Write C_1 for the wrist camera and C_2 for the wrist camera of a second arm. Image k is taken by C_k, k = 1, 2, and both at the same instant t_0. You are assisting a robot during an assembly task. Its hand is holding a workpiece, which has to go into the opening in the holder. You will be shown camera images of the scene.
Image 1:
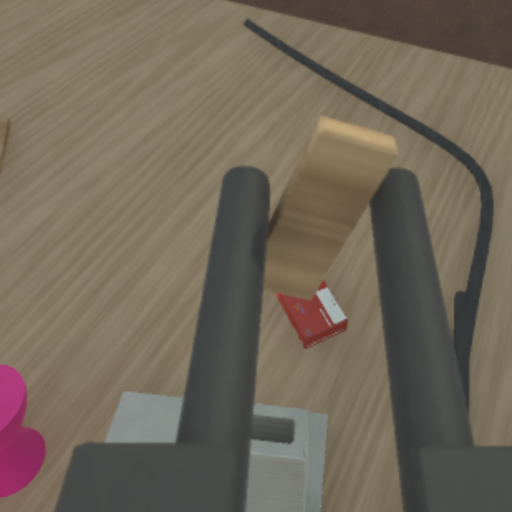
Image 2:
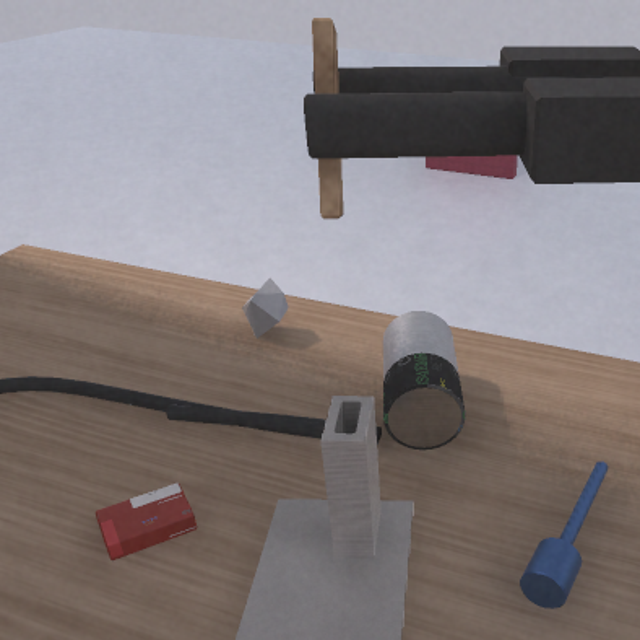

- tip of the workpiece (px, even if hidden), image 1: [278, 285]
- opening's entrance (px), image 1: [265, 428]
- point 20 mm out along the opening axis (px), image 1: [263, 389]
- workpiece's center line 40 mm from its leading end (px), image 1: [343, 163]
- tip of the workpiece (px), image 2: [332, 217]
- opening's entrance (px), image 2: [348, 416]
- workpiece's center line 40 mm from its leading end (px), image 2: [326, 58]
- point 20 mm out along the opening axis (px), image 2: [343, 362]
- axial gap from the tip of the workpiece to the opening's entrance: 63.5 mm
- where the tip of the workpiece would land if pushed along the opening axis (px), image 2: [349, 408]
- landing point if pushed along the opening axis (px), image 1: [281, 428]
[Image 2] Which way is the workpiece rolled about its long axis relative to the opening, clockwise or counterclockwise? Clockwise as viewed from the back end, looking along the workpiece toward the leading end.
counterclockwise
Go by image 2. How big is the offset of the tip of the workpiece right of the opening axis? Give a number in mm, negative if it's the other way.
+0.5
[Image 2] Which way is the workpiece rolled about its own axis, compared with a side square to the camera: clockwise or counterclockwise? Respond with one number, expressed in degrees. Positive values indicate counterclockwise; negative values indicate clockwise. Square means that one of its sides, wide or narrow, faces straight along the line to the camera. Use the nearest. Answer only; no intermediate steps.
-4
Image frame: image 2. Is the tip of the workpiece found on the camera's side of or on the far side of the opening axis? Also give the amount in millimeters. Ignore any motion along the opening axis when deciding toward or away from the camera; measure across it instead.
far side, 4.6 mm
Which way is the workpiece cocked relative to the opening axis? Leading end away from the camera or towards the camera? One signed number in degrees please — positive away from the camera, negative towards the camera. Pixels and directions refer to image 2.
-19
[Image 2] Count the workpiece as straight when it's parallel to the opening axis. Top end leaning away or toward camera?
away
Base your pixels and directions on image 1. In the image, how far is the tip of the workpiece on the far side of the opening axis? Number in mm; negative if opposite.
-0.5
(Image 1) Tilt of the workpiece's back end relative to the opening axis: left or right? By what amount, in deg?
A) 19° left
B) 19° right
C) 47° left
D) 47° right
B
